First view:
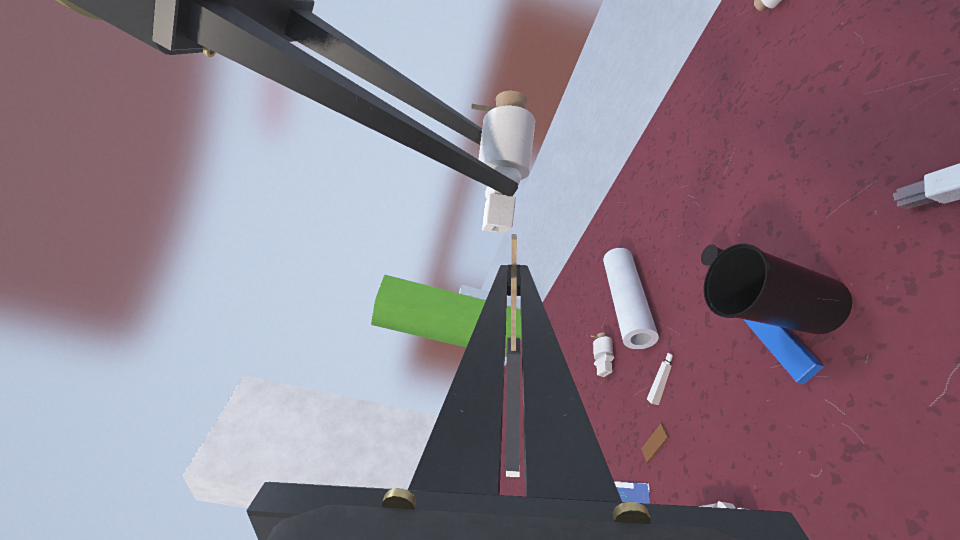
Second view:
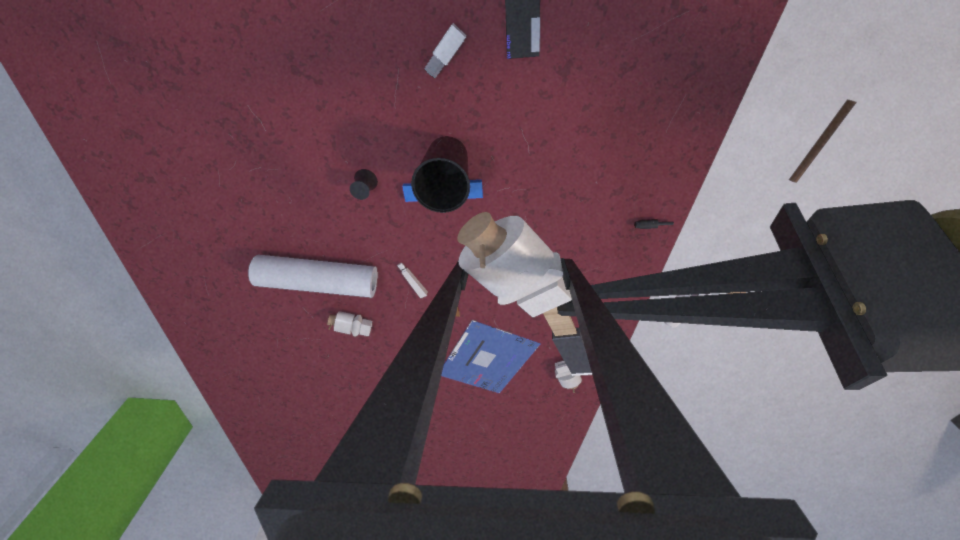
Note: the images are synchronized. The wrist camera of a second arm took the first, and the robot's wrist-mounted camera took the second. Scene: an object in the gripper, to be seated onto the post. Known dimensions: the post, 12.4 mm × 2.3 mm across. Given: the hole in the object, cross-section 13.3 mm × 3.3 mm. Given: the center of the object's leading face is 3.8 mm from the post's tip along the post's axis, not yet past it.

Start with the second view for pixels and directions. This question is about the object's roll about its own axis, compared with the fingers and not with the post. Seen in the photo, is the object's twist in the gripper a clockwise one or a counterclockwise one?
It's a counterclockwise twist.
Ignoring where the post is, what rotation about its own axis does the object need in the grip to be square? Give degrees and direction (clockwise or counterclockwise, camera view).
4.1° clockwise
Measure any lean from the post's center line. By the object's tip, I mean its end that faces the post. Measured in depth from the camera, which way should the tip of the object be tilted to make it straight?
Away from the camera
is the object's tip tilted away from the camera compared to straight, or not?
no
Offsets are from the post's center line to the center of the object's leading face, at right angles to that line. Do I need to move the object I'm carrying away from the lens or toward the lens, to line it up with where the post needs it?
I need to move it away from the lens.
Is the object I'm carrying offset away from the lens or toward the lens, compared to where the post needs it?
It's offset toward the lens.
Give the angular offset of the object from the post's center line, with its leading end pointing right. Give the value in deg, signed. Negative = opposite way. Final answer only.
14.8
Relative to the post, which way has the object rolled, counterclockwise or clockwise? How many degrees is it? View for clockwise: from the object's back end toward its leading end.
8.3° counterclockwise
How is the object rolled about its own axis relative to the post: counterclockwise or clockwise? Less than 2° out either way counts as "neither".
counterclockwise
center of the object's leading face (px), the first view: (496, 229)
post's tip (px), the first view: (514, 236)
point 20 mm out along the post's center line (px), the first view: (514, 189)
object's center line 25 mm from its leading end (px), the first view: (503, 171)
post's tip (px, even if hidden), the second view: (545, 290)
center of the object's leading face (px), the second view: (550, 300)
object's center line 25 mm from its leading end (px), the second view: (519, 271)
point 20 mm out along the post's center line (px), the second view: (535, 269)
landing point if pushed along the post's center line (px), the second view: (552, 303)
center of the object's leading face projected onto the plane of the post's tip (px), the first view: (496, 237)
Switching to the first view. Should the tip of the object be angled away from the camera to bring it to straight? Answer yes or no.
yes
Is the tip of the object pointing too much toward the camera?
Yes
